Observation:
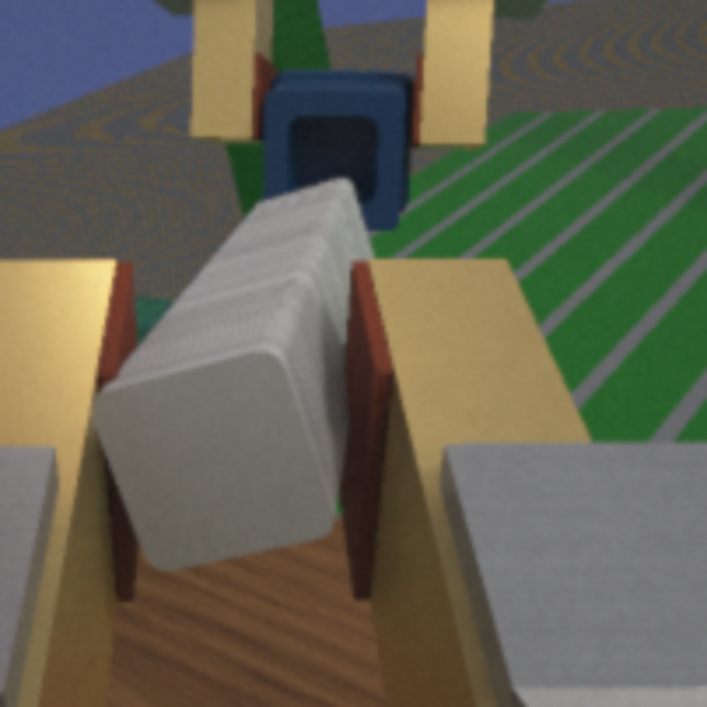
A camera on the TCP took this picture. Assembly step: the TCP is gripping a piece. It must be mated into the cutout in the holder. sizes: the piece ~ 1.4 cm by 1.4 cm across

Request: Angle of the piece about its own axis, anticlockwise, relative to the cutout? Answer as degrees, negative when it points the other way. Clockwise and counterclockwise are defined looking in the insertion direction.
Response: +19
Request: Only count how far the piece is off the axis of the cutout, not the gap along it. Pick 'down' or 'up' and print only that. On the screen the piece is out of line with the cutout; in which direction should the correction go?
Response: up
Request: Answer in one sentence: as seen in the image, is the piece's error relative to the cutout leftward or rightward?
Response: Its error is rightward.
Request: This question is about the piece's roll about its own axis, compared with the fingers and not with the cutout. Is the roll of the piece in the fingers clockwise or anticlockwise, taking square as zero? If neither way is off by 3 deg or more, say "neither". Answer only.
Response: Anticlockwise
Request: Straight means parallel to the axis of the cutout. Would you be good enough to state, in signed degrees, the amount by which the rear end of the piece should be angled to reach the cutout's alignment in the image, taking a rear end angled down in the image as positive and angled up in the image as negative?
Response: +2°
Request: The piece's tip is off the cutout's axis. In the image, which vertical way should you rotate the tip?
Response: Up
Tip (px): (314, 239)
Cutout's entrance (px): (332, 161)
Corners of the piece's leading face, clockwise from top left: (250, 205), (349, 175), (379, 273), (281, 300)
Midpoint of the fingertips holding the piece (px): (241, 375)
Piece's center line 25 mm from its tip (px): (293, 285)
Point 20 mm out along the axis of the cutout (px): (322, 183)
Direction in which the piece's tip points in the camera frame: [0.17, -0.27, 0.95]
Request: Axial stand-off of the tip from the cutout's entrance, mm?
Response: Can't tell exactly from nearly end-on: about 43 to 63 mm. A look from the side would settle it.
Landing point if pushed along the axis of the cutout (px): (341, 168)
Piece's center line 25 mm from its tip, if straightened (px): (293, 294)
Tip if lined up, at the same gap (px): (301, 229)
